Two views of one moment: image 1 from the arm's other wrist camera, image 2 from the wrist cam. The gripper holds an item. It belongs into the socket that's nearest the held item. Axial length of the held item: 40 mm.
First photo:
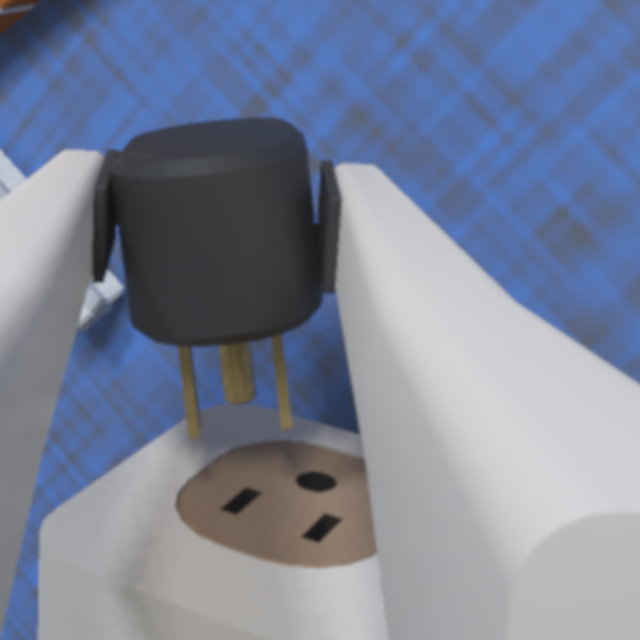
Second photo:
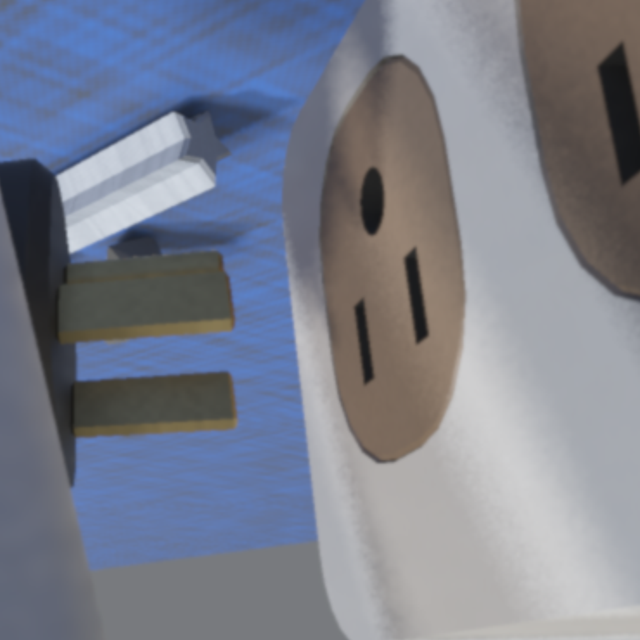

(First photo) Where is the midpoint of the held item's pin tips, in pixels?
(240, 413)
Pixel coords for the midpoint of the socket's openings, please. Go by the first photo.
(297, 498)
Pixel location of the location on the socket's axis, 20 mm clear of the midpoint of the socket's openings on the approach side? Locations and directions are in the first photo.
(306, 368)
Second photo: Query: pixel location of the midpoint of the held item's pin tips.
(229, 314)
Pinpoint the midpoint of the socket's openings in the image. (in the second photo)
(380, 263)
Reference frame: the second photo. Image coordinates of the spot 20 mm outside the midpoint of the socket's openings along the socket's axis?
(147, 270)
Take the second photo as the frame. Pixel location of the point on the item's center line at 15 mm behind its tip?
(68, 326)
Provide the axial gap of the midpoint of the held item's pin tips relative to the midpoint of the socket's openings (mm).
11.0 mm
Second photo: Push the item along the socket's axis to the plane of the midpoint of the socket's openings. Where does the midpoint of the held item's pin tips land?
(348, 311)
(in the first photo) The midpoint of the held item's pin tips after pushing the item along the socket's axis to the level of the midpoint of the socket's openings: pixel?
(236, 483)
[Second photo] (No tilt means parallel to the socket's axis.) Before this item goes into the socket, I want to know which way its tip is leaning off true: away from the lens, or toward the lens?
Toward the lens
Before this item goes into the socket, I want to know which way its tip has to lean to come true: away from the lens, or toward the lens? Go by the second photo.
Away from the lens
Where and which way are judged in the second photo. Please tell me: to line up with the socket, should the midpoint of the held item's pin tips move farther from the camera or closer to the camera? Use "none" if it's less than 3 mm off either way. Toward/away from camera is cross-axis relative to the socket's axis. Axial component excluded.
closer
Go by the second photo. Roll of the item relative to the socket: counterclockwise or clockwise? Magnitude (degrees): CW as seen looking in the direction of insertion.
counterclockwise, 30°
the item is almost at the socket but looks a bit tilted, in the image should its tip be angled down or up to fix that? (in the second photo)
its tip should be angled down.
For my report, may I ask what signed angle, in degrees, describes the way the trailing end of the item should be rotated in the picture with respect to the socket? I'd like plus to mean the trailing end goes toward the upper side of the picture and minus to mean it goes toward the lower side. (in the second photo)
+3°
